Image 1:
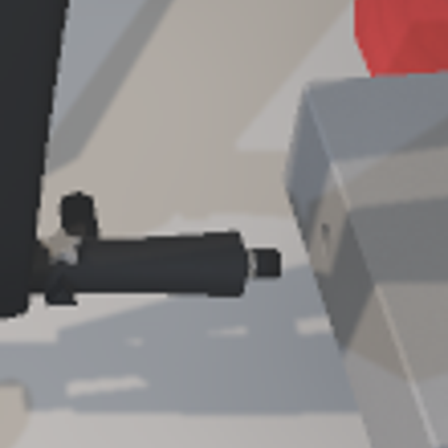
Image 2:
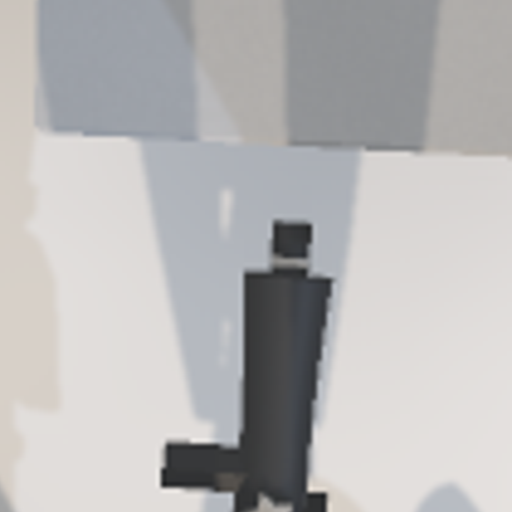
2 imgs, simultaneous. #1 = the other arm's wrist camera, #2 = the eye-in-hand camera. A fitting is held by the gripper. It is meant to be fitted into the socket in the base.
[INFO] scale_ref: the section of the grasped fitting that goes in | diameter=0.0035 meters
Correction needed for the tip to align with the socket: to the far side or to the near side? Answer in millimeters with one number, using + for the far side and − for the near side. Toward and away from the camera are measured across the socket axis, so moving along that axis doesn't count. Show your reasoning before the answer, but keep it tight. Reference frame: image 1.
Image 1: tip at (277, 263), socket at (325, 239)
Image 2: tip at (292, 222), socket at (249, 139)
Let g be the gap along the axis, d the offset away from image 1's camera, and s the offset downward in image 1
s ≈ 2.5 mm
In image 1 it looks 5.8 mm out along the axis: 0.96 g + 0.28 d = 5.8
In image 2 it looks 4.2 mm across the axis (right is positive): -0.59 d + 0.81 s = 4.2
Solving: g = 7.1 mm, d = -3.7 mm
So: +3.7

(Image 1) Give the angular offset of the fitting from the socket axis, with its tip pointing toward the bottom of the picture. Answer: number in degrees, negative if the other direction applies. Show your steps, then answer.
Tip at (277, 263)
20 mm back along its center line: (112, 265)
If it were straight, that would be at (111, 274)
The difference has a component of 8.7 px toward the top of the picture
At about 8.36 px/mm, that's 8.7 / 8.36 = 1.0 mm
Its back end leans asin(1.0 / 20) = 3° that way, so its tip points toward the bottom of the picture
So: +3
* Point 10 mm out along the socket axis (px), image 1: (244, 245)
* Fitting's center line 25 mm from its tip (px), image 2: (271, 493)
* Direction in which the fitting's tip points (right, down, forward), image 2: [0.08, -0.99, -0.11]
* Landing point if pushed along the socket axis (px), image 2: (297, 142)
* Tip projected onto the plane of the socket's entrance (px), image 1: (336, 260)

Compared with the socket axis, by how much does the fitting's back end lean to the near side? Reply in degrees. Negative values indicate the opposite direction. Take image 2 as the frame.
+3

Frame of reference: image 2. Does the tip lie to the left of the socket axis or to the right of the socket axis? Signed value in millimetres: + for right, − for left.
+4.3

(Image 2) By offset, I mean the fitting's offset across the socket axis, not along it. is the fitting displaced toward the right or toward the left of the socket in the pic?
toward the right
